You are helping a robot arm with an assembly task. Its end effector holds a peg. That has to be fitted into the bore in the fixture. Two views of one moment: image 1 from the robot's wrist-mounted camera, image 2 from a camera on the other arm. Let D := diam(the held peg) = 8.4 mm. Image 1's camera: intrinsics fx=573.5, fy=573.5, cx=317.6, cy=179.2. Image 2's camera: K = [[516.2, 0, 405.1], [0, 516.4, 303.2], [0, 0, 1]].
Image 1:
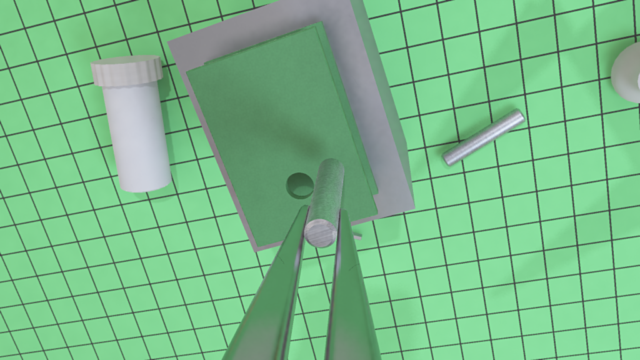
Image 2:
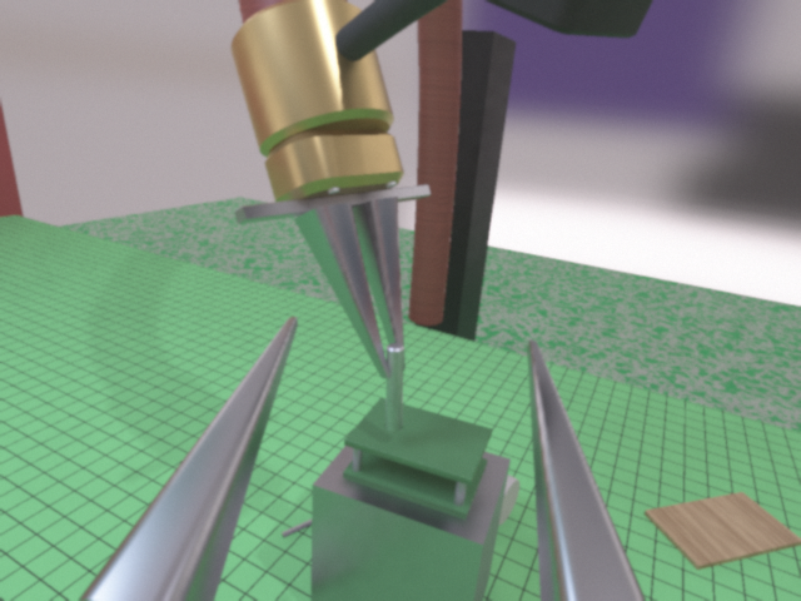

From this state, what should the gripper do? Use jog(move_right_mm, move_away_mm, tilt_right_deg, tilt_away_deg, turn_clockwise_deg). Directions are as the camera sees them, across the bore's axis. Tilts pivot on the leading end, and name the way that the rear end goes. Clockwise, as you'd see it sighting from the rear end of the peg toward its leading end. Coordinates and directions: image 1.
jog(-8.3, 12.7, -2, -2, 0)
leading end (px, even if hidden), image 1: [331, 169]
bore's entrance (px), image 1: [299, 186]
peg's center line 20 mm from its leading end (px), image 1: [327, 194]
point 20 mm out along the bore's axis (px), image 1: [291, 208]
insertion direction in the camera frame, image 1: [0.11, -0.34, 0.94]
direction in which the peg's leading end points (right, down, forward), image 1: [0.09, -0.38, 0.92]
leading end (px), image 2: [393, 428]
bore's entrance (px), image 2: [393, 425]
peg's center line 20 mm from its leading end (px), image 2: [394, 393]
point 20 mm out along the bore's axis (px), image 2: [396, 393]
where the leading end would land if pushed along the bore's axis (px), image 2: [392, 443]
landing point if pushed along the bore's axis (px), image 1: [333, 160]

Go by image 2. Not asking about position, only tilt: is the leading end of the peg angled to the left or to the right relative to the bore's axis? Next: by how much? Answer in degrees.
right, 3 degrees

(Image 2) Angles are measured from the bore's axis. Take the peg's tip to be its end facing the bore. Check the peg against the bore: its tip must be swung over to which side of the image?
Left
